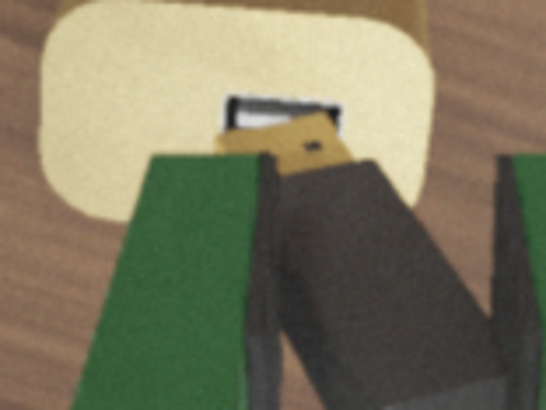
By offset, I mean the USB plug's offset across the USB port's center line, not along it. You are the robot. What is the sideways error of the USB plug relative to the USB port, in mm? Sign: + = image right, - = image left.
-1.1 mm
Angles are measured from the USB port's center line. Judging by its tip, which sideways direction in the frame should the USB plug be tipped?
Right
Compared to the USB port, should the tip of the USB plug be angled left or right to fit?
Right.
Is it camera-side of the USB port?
Yes.
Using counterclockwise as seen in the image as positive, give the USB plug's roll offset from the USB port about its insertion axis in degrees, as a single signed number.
5
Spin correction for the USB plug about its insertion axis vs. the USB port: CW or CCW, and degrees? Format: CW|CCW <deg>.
CW 5
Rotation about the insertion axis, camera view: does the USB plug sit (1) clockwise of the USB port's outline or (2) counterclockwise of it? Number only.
2
